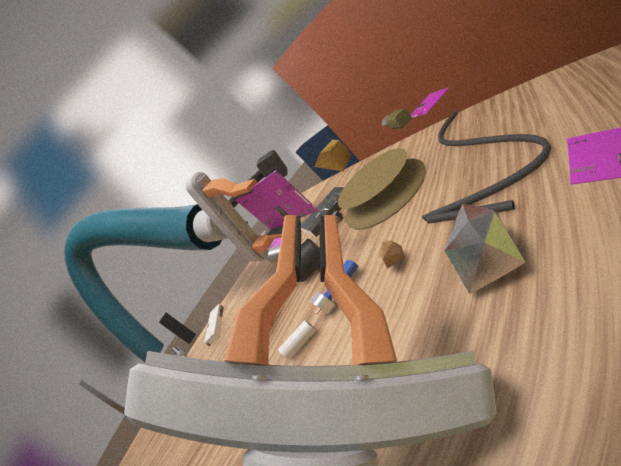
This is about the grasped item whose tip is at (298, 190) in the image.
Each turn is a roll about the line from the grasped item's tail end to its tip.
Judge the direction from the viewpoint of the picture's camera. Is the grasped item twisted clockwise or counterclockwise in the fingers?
counterclockwise
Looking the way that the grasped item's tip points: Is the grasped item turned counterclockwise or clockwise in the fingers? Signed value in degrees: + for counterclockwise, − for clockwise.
-5
